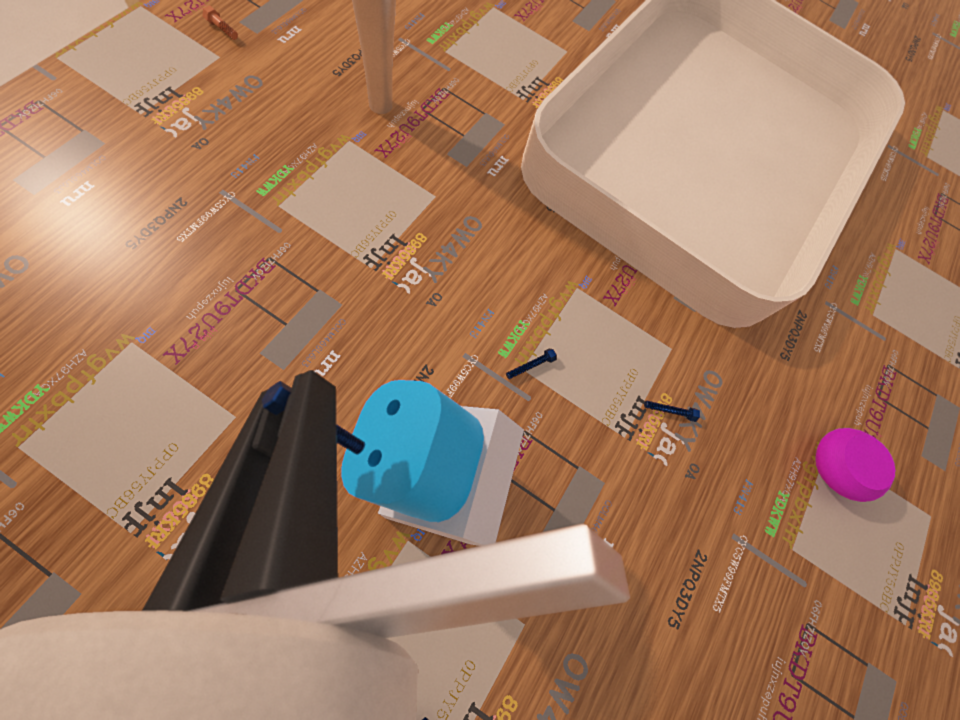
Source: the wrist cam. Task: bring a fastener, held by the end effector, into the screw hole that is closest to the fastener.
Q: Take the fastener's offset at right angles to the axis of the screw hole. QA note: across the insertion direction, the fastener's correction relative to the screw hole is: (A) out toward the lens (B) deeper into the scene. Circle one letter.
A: B
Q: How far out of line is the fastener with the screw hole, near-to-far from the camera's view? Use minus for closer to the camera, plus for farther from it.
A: -5.0 mm
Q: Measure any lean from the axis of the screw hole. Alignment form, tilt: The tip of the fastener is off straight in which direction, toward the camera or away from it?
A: The tip is off straight by 10° toward the camera.
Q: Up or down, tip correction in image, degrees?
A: Up 6°
